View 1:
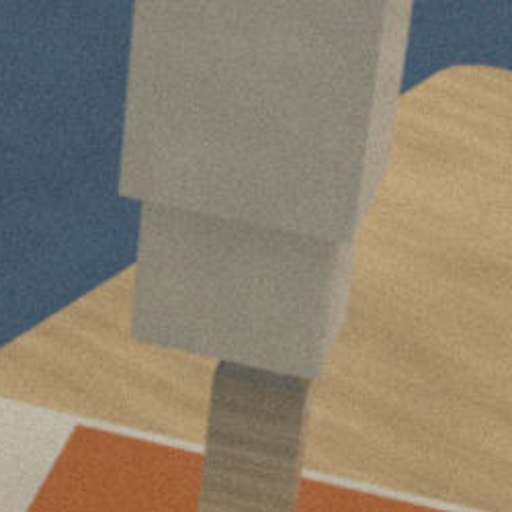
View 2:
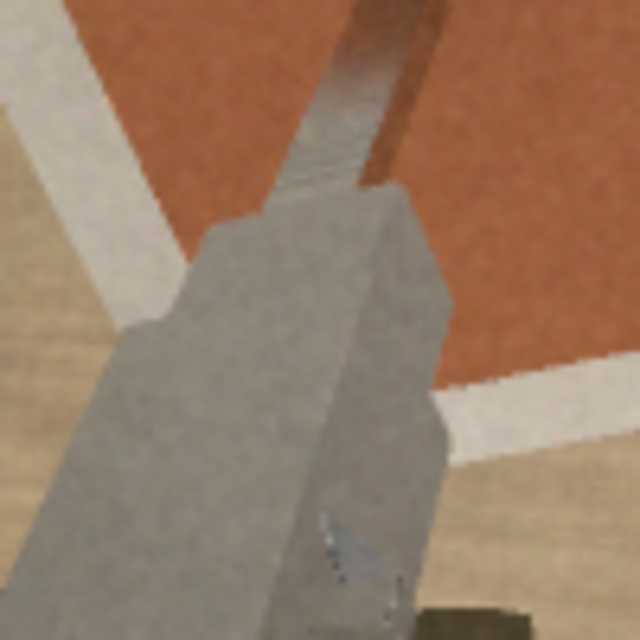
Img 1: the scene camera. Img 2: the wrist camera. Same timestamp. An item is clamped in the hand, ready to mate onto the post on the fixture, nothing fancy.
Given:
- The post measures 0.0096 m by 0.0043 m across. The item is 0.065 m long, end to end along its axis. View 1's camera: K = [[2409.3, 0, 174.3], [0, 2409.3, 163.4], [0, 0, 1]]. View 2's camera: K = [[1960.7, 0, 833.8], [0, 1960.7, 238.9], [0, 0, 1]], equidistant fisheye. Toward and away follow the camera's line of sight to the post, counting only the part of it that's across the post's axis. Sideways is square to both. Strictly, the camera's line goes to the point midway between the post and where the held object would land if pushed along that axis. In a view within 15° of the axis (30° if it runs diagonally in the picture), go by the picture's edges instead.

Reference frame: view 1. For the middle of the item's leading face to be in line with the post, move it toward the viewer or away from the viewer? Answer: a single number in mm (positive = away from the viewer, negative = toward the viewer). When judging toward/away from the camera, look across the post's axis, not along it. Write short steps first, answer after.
View 1: leading end at [239, 326], post at [265, 364]
View 2: leading end at [330, 266], post at [305, 247]
Let g be the gap along the axis, d the offset away from view 1's camera, and s the offset to the right in view 1
s ≈ -3.0 mm
In view 1 it looks 3.5 mm out along the axis: 0.84 g + 0.54 d = 3.5
In view 2 it looks 2.7 mm across the axis (right is positive): 0.78 d - 0.63 s = 2.7
Solving: g = 3.5 mm, d = 1.0 mm
Final answer: -1.0
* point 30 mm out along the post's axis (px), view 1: [298, 100]
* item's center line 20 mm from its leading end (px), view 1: [259, 151]
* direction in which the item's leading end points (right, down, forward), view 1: [-0.09, 0.88, 0.47]
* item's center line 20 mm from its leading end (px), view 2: [279, 406]
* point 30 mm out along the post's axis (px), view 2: [223, 460]
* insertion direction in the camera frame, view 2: [0.00, -0.55, 0.83]
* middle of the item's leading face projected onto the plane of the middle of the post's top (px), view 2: [338, 244]
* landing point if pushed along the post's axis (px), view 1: [236, 355]
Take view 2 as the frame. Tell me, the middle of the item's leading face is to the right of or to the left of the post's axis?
right
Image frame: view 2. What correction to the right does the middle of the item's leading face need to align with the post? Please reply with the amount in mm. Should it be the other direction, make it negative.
-2.7
